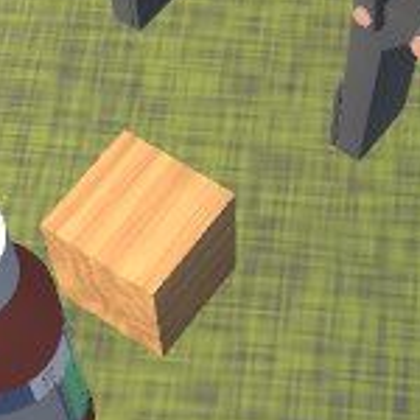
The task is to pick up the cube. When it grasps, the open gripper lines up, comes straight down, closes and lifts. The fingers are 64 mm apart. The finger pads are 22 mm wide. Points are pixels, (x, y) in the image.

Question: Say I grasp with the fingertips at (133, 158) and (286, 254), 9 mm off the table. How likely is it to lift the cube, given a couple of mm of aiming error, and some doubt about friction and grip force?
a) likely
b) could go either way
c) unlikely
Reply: b
